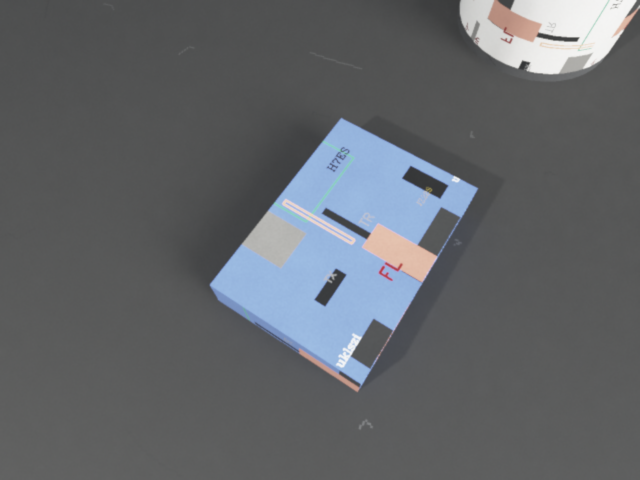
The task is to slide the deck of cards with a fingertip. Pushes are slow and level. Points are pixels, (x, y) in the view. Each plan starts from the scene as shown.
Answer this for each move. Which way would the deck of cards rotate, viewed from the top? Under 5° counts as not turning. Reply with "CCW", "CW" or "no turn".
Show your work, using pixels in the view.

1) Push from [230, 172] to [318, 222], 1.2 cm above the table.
Center of mass: [348, 244]
The line of the push goes through the center of mass.
That leaves almost no lever to turn it.
Answer: no turn

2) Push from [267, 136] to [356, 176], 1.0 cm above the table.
Center of mass: [348, 244]
Looking along the push, its line passes 2.6 cm left of the center of mass.
Pushing on the left turns it clockwise.
Answer: CW

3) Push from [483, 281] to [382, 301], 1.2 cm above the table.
Center of mass: [348, 244]
Looking along the push, its line passes 2.5 cm left of the center of mass.
Pushing on the left turns it clockwise.
Answer: CW

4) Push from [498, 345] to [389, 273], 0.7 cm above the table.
Center of mass: [348, 244]
The line of the push goes through the center of mass.
That leaves almost no lever to turn it.
Answer: no turn

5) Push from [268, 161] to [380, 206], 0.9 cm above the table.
Center of mass: [348, 244]
Looking along the push, its line passes 1.9 cm left of the center of mass.
Pushing on the left turns it clockwise.
Answer: CW

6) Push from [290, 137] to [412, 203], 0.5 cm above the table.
Center of mass: [348, 244]
Looking along the push, its line passes 3.0 cm left of the center of mass.
Pushing on the left turns it clockwise.
Answer: CW
